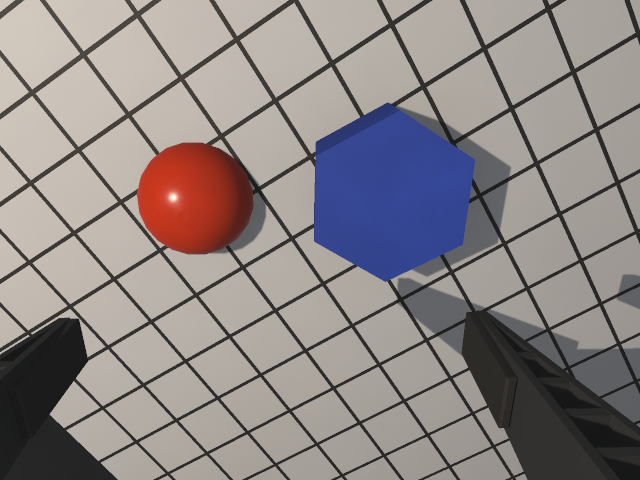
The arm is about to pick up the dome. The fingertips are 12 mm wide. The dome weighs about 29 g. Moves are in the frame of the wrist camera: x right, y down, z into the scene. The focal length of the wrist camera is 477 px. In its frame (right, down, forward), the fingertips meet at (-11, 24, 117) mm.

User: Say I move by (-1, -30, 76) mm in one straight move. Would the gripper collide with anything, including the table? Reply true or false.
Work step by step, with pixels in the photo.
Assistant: Path of the gripper's tip: (274, 336) to (289, 224)
Height above the table: 134 mm to 52 mm
Nothing is in the way.
Answer: false

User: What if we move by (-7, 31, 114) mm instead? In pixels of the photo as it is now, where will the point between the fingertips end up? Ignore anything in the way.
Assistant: (282, 353)

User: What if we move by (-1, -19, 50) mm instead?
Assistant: (285, 253)
